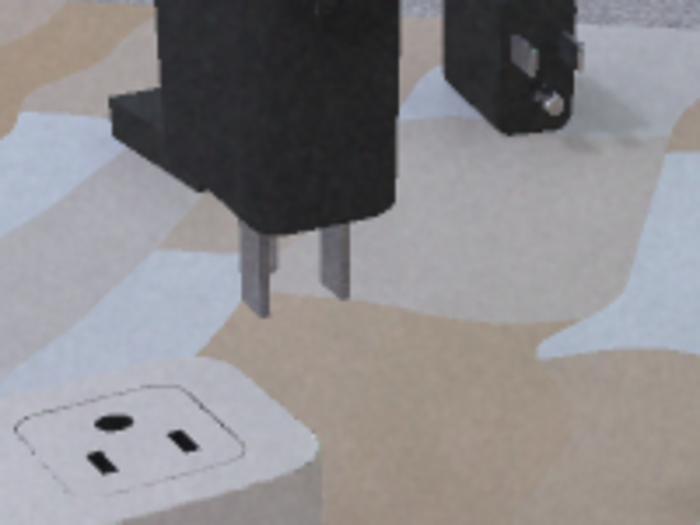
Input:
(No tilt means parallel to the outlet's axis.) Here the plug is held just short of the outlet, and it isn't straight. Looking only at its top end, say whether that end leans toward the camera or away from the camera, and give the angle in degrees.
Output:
Toward the camera, 5°
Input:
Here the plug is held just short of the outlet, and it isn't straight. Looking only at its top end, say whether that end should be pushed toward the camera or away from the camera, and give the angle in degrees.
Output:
Away from the camera, 5°
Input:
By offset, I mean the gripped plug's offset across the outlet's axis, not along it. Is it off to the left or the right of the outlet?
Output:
right
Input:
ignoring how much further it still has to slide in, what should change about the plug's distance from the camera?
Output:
make it closer
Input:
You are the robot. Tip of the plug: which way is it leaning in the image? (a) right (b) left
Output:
b
